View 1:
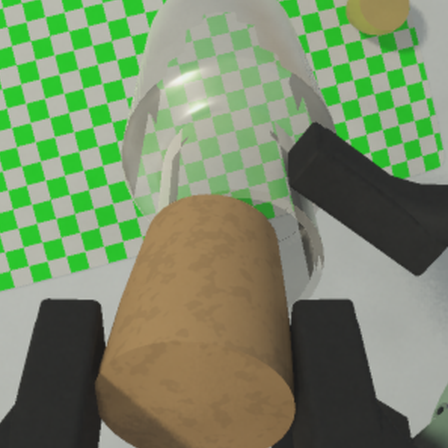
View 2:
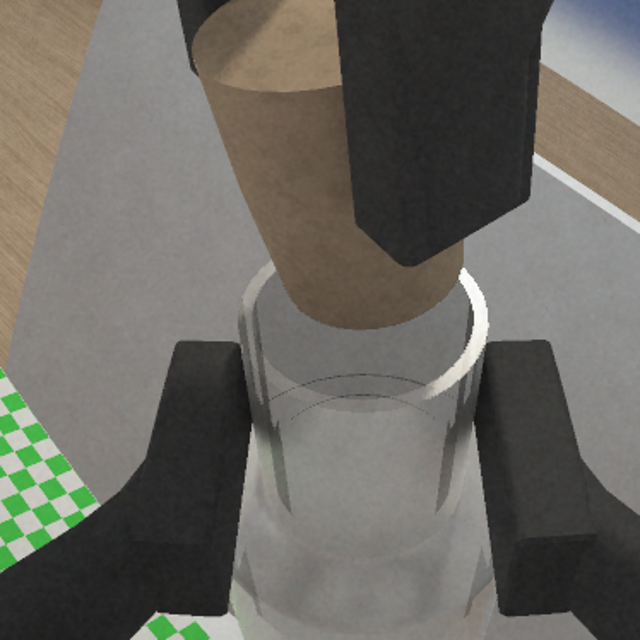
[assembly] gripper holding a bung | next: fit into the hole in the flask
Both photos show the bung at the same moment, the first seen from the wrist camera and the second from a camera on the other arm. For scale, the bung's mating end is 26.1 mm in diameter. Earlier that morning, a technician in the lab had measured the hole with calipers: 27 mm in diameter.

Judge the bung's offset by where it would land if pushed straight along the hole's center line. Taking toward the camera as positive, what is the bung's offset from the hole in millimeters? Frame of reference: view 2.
-6.8 mm
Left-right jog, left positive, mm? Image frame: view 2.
1.2 mm
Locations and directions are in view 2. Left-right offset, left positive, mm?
-1.2 mm
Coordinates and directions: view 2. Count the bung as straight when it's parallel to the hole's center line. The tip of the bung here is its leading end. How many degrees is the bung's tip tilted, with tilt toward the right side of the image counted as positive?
8.8°
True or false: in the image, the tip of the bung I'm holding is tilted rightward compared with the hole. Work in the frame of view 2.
True
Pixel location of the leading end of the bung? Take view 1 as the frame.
(211, 248)
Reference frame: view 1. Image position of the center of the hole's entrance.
(238, 265)
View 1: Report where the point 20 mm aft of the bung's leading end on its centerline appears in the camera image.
(202, 333)
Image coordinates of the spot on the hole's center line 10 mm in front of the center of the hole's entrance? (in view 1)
(241, 298)
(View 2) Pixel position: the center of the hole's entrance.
(362, 312)
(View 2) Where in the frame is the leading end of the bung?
(372, 262)
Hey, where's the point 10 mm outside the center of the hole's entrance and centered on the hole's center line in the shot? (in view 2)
(362, 251)
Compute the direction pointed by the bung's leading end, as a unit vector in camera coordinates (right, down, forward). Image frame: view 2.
[0.16, 0.80, 0.58]
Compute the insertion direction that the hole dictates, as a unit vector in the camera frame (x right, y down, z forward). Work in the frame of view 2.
[0.00, 0.82, 0.58]
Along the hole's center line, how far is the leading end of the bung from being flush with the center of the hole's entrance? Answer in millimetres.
2.2 mm
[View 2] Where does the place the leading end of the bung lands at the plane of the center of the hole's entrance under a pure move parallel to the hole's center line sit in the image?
(372, 274)
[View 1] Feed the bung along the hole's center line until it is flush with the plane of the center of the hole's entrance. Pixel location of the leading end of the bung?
(211, 241)
